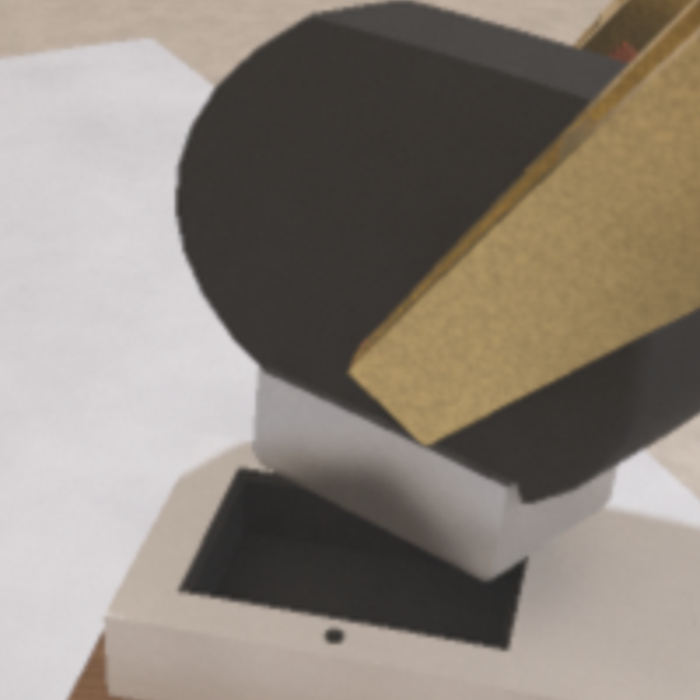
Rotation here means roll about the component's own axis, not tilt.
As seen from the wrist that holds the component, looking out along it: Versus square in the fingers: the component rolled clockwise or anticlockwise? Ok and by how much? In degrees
28.6° clockwise
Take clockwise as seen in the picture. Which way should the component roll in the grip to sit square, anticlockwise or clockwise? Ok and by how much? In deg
28.6° anticlockwise
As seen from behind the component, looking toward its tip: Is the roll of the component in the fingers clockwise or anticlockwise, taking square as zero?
Clockwise
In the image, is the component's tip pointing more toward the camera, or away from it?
Away
